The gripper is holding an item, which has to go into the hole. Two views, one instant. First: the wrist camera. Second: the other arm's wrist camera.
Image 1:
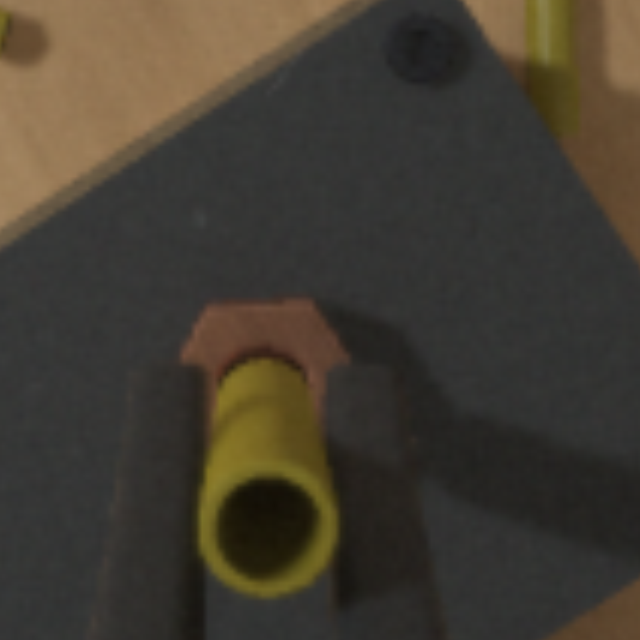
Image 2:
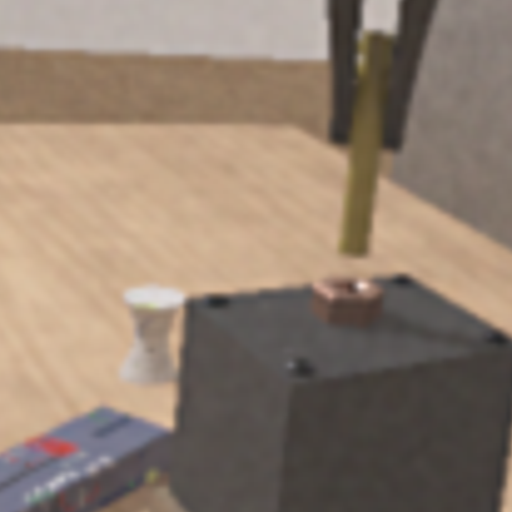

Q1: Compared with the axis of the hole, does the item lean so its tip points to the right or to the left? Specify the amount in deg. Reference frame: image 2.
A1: 0°

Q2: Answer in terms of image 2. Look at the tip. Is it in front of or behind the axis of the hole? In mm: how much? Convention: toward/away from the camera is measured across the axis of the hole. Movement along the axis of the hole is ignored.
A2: 0.0 mm

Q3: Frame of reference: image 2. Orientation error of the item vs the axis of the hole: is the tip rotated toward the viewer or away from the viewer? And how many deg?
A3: 0°
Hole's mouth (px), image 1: (263, 395)
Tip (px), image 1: (265, 407)
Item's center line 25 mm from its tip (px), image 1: (266, 451)
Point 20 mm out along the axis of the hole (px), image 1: (264, 426)
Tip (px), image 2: (353, 252)
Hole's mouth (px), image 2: (349, 285)
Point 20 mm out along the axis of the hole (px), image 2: (358, 209)
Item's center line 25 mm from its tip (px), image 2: (364, 155)
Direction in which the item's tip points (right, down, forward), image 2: [-0.15, 0.96, 0.22]
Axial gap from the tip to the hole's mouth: 8.7 mm
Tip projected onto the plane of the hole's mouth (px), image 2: (349, 285)
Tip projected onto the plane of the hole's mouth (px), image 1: (264, 395)
